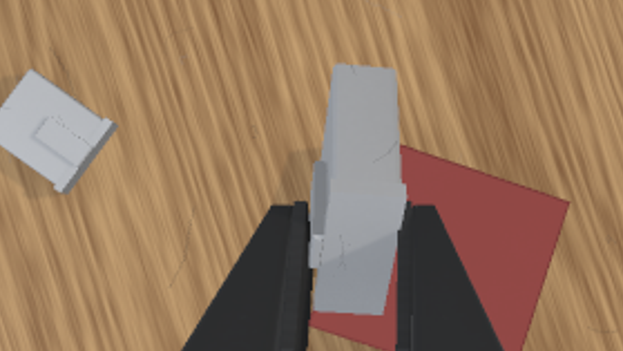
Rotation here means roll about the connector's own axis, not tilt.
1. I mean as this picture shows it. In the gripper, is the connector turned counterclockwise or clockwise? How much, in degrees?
9 deg clockwise
